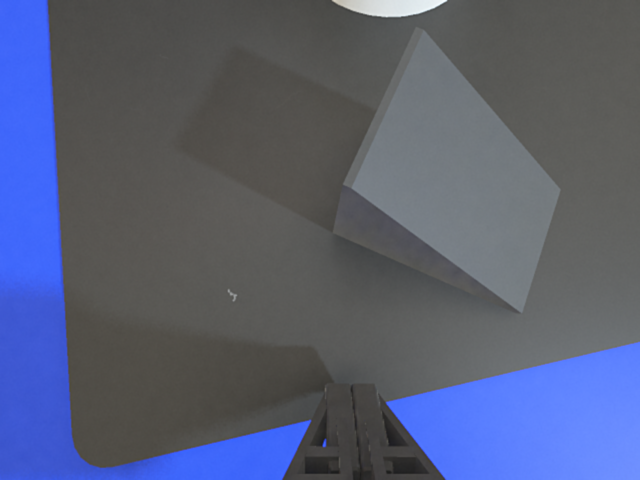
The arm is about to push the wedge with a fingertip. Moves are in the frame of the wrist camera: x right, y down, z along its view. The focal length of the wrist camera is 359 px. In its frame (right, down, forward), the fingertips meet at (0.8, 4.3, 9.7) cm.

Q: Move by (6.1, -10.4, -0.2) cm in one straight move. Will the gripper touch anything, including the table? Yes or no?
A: Yes

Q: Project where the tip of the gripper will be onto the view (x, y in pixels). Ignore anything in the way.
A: (582, 7)
